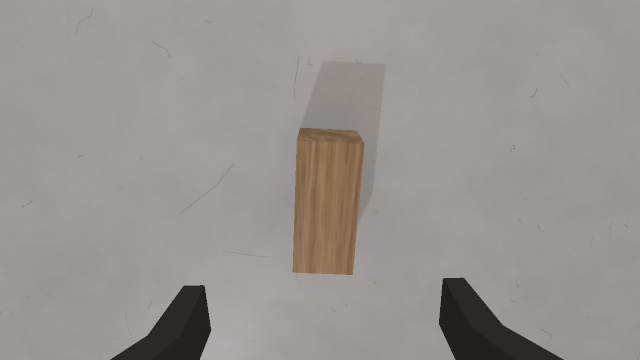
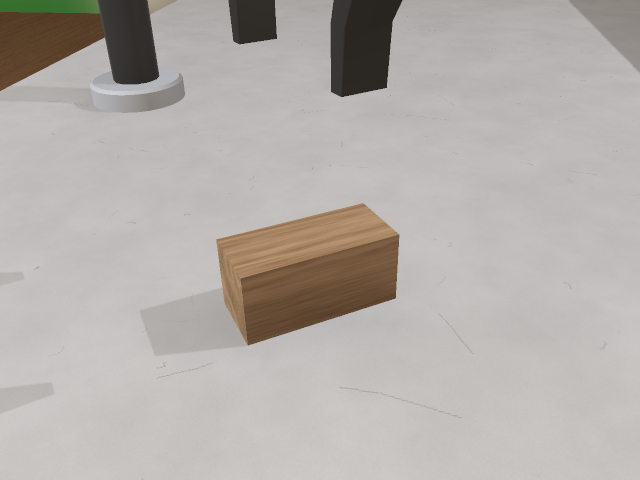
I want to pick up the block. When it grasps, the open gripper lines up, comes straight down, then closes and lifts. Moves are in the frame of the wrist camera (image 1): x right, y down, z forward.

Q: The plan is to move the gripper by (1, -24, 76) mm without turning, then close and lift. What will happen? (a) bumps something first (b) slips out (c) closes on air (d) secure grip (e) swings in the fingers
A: c

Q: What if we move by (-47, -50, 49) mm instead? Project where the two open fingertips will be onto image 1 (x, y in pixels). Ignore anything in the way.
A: (142, 169) and (309, 164)

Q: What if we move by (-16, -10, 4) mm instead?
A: (168, 275) and (393, 269)
